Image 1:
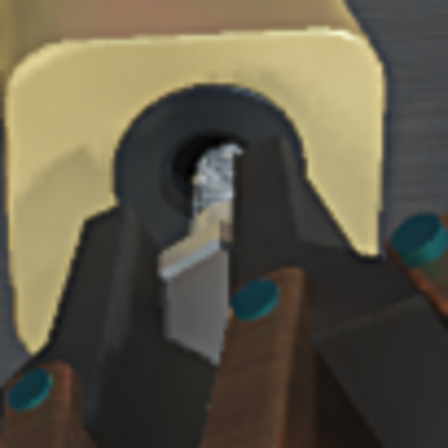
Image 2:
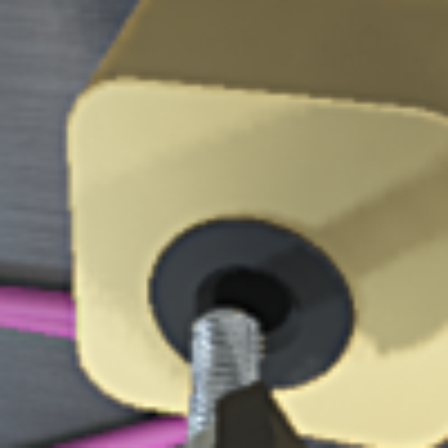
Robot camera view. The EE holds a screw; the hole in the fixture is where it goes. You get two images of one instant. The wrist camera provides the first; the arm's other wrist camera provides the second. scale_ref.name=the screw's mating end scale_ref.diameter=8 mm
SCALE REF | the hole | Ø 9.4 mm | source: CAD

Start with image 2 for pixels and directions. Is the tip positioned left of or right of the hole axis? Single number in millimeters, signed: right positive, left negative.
-1.3
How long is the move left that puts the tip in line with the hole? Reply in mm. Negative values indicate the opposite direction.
-1.3
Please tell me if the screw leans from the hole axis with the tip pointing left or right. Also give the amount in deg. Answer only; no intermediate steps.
Left, 12°
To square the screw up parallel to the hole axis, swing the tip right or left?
Right
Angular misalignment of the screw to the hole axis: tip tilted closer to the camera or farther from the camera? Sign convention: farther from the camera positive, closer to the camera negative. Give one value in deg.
-5
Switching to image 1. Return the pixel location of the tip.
(228, 175)
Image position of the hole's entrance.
(210, 175)
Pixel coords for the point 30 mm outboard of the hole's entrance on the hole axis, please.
(254, 315)
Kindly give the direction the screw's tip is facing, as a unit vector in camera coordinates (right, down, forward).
[0.15, -0.19, 0.97]
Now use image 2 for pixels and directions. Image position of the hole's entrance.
(247, 310)
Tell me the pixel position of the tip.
(227, 332)
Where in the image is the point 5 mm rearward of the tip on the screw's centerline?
(226, 363)
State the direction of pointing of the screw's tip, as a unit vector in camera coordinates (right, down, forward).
[0.15, -0.60, 0.78]
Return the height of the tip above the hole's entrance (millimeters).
2.9 mm
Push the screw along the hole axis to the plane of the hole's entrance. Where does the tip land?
(232, 318)
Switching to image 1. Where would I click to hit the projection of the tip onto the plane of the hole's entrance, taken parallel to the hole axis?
(224, 164)
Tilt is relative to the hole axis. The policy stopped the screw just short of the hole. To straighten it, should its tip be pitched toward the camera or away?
Its tip should be pitched toward the camera.
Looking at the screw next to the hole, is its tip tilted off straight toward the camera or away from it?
Its tip is tilted off away from the camera.
